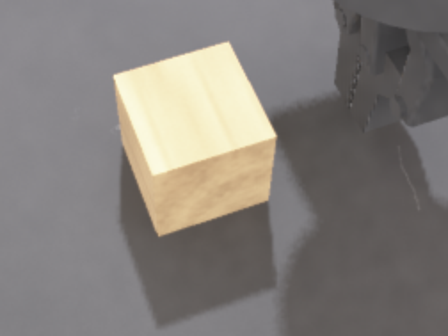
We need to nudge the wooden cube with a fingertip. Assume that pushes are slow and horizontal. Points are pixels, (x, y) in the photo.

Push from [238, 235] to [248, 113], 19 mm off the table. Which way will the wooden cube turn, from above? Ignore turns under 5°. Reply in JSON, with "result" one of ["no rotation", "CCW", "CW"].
{"result": "CCW"}
